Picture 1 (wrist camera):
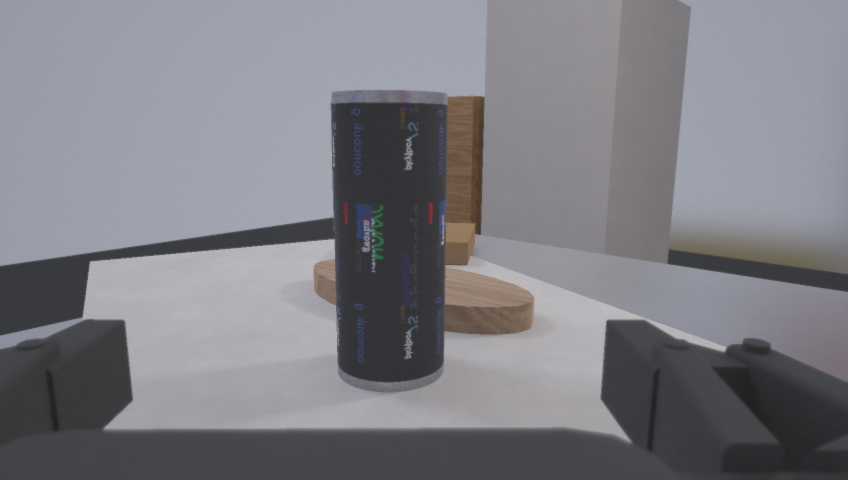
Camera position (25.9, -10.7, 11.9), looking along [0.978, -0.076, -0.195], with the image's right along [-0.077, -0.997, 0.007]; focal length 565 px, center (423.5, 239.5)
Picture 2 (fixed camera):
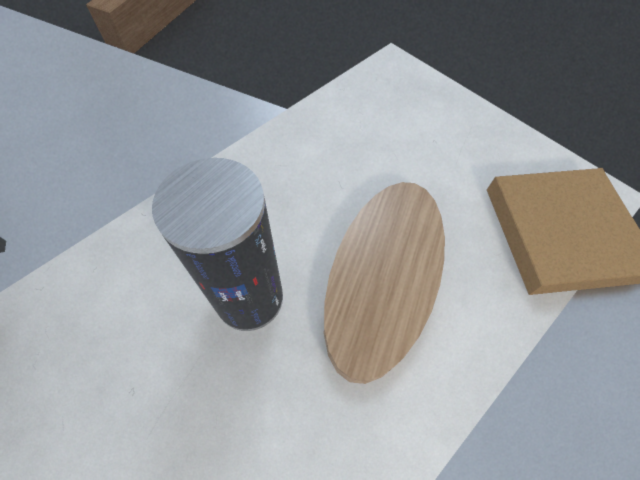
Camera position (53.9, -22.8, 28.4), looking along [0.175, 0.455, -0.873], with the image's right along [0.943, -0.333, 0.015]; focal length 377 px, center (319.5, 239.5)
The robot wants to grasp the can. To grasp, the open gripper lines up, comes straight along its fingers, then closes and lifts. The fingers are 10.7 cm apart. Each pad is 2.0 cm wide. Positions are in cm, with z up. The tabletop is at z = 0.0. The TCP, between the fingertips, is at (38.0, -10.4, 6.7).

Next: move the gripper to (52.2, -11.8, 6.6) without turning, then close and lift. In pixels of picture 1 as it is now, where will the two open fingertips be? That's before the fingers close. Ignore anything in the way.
(290, 241) and (515, 242)

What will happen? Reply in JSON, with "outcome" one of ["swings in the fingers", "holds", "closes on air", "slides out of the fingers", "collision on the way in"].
{"outcome": "holds"}
